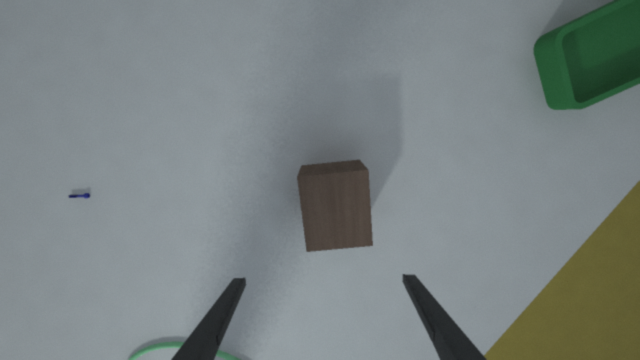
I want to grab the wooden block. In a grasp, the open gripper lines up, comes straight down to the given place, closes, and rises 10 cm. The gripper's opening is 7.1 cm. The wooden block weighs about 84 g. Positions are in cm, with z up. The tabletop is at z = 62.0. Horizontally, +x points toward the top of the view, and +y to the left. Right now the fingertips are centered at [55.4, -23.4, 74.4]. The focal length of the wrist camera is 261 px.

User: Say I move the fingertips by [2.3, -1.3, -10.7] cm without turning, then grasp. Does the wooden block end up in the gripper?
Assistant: Yes.

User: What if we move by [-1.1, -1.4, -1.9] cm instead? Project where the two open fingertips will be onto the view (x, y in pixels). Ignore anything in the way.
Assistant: [283, 276] and [416, 274]

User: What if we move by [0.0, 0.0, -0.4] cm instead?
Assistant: [248, 275] and [399, 272]

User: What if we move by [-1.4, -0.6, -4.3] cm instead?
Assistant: [275, 258] and [389, 255]

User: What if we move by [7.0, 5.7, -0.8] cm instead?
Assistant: [103, 121] and [273, 117]
